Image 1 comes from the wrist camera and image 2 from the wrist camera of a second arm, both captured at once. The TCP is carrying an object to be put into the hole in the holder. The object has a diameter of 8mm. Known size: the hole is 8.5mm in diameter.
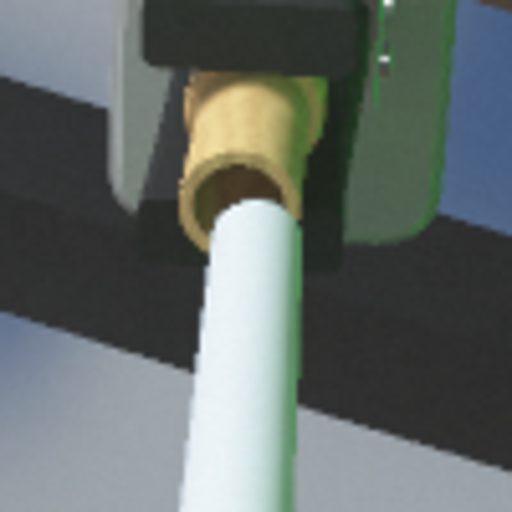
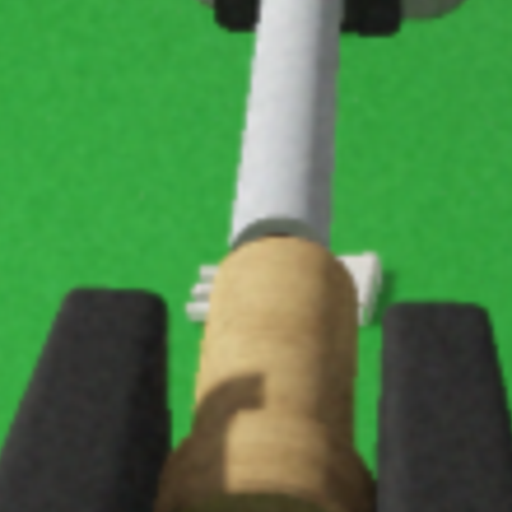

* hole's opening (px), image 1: (239,207)
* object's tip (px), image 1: (257,241)
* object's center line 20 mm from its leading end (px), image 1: (248,350)
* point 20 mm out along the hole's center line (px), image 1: (222,308)
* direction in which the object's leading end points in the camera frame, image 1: [0.03, -0.40, 0.92]
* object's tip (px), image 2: (279,259)
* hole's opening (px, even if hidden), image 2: (285,299)
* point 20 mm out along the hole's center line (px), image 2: (297,163)
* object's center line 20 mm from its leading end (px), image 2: (290,139)
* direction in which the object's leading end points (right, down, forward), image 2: [-0.05, 0.37, -0.93]
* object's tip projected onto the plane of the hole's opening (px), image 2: (273,322)
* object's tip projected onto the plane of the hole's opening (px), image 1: (262,200)

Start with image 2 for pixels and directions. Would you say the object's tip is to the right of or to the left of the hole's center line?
left

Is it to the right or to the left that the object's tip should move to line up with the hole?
right

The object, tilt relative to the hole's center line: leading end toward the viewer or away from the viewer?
toward

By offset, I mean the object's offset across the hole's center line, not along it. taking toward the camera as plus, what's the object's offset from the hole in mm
-2.2 mm

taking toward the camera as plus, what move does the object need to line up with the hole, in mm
+2.2 mm

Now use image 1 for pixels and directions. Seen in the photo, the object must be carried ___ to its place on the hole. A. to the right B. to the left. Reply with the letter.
B
